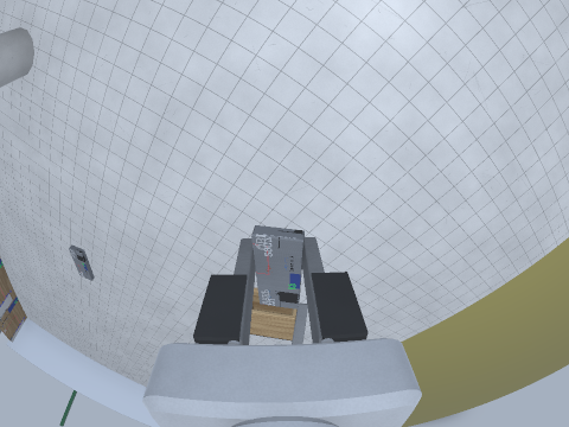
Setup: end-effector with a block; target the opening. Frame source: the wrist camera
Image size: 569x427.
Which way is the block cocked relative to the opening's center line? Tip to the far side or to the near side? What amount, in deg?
0 deg
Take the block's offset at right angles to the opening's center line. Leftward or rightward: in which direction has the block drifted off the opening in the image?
Rightward
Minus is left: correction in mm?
-8 mm
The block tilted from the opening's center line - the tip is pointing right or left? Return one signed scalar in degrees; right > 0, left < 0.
0
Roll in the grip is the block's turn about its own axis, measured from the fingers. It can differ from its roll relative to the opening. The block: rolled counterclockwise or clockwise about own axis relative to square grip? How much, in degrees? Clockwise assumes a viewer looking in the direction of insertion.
clockwise, 11 deg
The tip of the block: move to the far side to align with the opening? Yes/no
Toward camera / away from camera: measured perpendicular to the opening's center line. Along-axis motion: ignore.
yes
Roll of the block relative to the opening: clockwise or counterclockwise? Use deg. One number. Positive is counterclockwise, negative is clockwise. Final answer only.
0
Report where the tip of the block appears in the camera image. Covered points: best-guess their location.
(279, 302)
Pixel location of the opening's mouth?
(270, 301)
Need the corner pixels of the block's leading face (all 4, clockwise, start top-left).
(263, 295), (298, 300), (297, 308), (261, 303)
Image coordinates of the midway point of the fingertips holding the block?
(278, 251)
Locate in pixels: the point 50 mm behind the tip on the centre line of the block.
(278, 260)
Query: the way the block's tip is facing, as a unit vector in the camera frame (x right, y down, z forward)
[0.00, 0.70, 0.71]
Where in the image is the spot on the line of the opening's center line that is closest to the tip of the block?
(269, 294)
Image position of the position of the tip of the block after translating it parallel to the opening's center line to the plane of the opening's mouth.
(279, 309)
